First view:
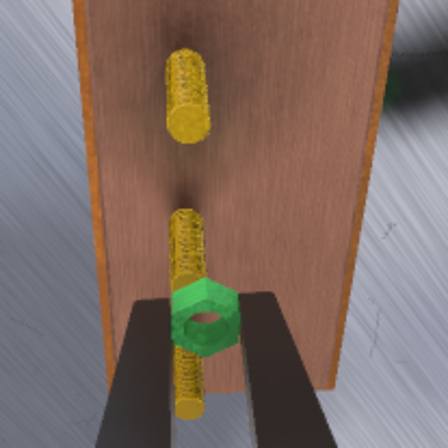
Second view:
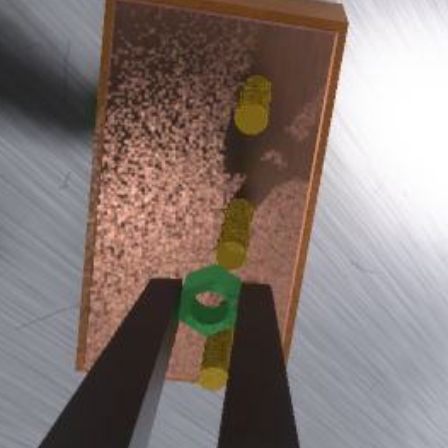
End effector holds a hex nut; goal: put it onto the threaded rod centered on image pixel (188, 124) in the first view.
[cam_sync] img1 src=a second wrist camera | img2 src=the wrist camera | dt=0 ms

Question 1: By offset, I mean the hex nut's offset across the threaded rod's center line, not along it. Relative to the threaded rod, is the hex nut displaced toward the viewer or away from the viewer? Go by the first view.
Away from the viewer
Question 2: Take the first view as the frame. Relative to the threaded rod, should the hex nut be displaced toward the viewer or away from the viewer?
Toward the viewer
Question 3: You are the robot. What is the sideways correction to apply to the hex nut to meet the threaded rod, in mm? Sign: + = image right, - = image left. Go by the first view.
-1 mm
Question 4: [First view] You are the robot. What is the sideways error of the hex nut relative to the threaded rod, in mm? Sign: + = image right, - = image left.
+1 mm
